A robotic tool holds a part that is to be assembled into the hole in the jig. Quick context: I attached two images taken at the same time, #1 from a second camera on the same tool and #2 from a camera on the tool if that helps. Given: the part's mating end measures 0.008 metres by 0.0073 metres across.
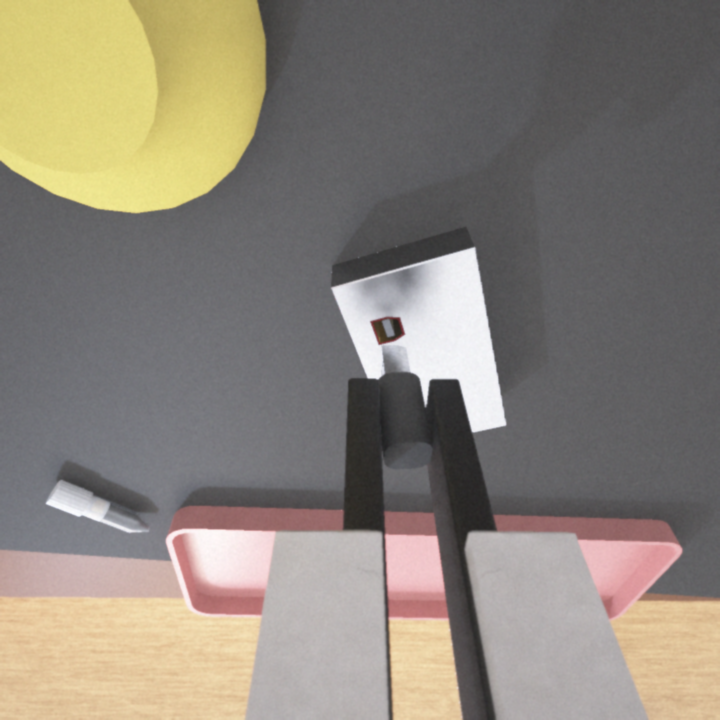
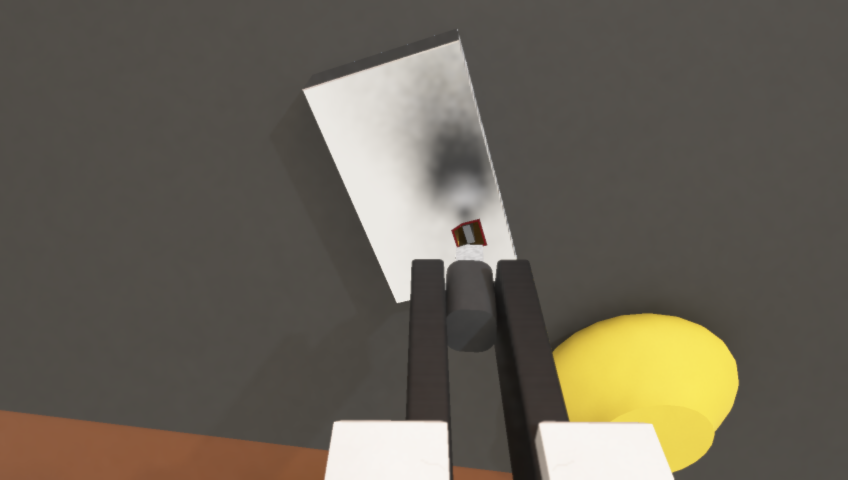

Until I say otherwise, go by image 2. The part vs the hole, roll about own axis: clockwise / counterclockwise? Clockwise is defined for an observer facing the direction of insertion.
clockwise
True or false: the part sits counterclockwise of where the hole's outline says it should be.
False.
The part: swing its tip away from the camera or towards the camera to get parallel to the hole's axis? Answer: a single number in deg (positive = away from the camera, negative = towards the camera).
-7
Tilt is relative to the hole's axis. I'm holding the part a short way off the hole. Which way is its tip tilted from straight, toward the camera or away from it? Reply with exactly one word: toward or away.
away
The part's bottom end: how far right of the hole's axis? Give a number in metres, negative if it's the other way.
-0.001
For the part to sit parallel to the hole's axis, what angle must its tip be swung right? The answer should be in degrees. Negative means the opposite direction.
-2
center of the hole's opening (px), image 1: x=388, y=329
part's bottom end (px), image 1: x=393, y=354
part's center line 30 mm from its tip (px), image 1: x=405, y=441
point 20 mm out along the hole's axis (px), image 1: x=392, y=373
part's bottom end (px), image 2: x=468, y=256
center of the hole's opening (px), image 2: x=468, y=235
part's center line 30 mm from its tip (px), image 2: x=470, y=320
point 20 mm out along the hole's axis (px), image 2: x=472, y=276
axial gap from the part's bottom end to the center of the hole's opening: 0.011 m
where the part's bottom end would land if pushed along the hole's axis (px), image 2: x=466, y=234
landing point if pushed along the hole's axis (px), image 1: x=390, y=330
